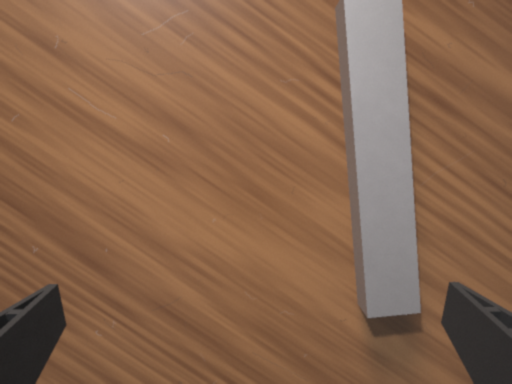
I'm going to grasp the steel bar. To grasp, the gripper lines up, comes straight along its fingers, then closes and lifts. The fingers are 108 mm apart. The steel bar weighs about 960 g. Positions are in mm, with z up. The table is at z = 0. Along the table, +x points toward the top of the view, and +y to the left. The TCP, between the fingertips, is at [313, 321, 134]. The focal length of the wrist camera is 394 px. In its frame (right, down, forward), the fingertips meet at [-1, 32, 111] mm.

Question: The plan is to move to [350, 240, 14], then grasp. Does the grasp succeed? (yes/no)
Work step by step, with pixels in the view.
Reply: Open fingertips: [299, 162] and [486, 161]
Their height above the table: 14 mm
Way in: clear.
The fingers overlap it by 10 mm from their tips.
Width at the pads: 32 mm
Once gripped, the pads press on it head-on.
Weight: about 960 g
Center of mass: [377, 159]
The pads can hold that.
Answer: yes
